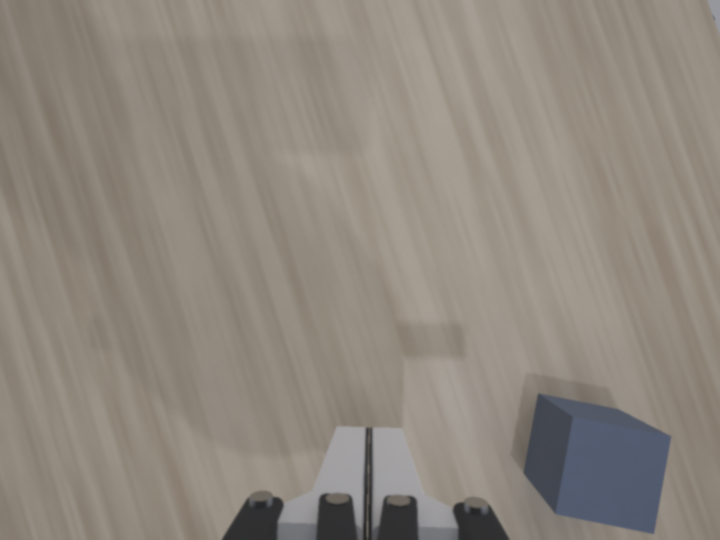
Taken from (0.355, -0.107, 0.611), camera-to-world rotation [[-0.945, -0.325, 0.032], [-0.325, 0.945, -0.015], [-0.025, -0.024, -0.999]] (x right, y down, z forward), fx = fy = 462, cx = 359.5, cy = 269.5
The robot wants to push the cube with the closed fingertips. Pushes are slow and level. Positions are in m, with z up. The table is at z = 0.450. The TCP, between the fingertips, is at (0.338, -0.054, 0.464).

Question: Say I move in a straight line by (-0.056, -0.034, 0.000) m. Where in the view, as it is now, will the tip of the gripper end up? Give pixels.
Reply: (574, 415)

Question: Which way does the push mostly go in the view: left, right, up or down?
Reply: right

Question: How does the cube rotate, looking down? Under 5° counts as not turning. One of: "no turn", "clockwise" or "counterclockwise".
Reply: clockwise

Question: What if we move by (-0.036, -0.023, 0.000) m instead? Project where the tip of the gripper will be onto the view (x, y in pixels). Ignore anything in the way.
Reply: (500, 425)

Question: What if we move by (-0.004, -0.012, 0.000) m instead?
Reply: (393, 425)

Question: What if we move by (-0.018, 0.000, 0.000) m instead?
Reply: (423, 476)

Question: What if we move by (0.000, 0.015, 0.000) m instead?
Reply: (353, 504)

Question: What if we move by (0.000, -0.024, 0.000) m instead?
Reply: (393, 383)
